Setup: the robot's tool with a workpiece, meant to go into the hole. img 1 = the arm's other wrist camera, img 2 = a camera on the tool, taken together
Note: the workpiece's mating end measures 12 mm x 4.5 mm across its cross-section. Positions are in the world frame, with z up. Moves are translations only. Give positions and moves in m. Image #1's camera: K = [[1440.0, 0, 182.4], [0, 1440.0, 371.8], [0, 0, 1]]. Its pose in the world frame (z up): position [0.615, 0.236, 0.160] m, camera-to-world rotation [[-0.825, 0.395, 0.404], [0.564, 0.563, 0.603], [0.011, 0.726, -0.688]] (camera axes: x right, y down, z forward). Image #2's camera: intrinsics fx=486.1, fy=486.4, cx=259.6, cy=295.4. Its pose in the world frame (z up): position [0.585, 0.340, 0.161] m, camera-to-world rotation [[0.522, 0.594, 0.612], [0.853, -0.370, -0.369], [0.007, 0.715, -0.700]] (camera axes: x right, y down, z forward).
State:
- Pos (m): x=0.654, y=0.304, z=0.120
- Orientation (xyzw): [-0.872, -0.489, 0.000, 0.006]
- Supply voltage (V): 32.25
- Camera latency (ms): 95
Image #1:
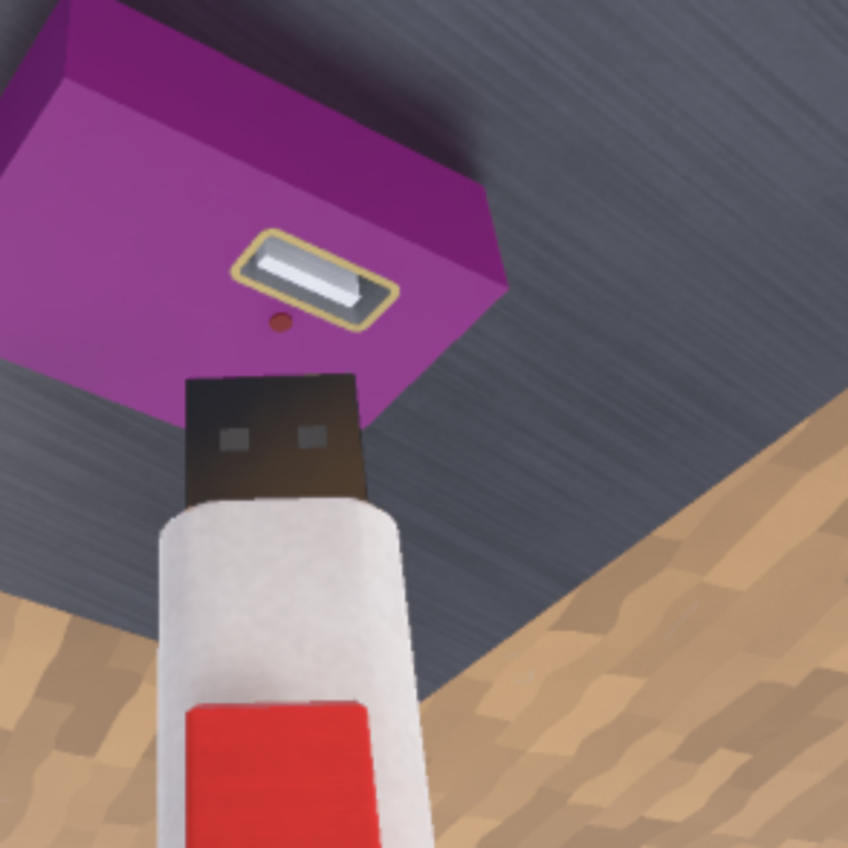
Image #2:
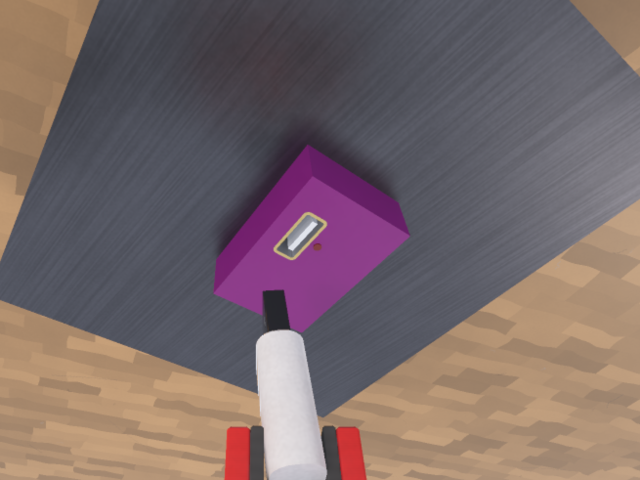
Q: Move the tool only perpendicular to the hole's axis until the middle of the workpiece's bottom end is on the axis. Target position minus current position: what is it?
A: x=-0.001, y=0.008, z=0.000
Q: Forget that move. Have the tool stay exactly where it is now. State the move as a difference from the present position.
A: x=0.000, y=0.000, z=0.000
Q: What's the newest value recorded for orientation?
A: [-0.872, -0.489, 0.000, 0.006]
